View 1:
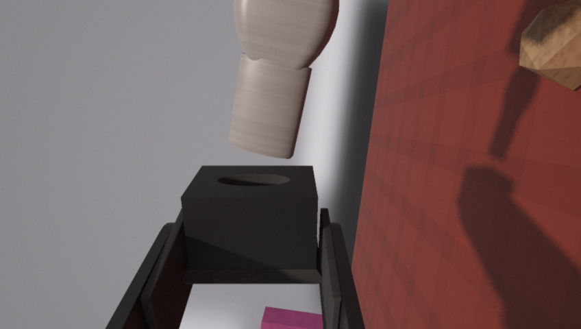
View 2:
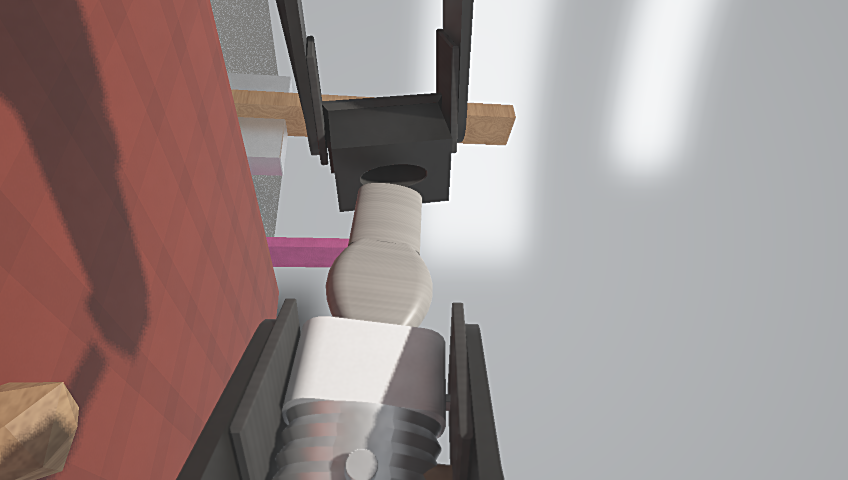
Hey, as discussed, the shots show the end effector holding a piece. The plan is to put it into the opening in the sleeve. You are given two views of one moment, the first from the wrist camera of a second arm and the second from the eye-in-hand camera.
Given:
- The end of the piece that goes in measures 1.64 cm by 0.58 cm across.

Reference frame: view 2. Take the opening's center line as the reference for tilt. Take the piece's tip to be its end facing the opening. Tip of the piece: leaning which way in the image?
Right
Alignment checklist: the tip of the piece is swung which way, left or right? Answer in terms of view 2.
right
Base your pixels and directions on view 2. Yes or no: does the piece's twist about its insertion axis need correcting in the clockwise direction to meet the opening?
No
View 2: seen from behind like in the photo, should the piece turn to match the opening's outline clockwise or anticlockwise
anticlockwise
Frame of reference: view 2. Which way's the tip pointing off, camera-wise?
Away from the camera.
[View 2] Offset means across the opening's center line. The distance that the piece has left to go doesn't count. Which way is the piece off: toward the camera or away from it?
Toward the camera, 1.4 mm.
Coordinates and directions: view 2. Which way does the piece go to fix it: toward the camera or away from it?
Away from the camera, 1.4 mm.
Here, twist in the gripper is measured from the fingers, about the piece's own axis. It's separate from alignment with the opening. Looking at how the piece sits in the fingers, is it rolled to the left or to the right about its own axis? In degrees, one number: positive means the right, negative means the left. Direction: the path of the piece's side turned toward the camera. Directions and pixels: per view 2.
9
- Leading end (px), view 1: (260, 150)
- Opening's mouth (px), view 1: (253, 179)
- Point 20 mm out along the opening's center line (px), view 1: (250, 101)
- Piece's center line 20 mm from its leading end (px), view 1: (275, 67)
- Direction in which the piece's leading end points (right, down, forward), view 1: [-0.20, 0.92, 0.35]
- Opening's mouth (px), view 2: (394, 176)
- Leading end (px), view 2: (390, 192)
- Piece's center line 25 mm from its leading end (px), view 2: (382, 261)
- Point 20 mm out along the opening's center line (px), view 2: (405, 225)
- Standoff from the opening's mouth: 0.0082 m
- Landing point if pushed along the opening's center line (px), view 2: (386, 174)
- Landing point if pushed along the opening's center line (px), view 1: (261, 181)
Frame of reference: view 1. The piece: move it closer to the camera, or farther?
Farther
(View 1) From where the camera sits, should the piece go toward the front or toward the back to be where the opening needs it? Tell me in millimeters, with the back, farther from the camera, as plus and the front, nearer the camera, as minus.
+1.3 mm
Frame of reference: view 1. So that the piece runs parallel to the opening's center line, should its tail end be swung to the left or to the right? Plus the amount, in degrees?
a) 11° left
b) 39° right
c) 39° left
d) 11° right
a
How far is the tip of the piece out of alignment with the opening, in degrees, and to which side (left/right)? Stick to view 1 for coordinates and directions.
11 degrees, left
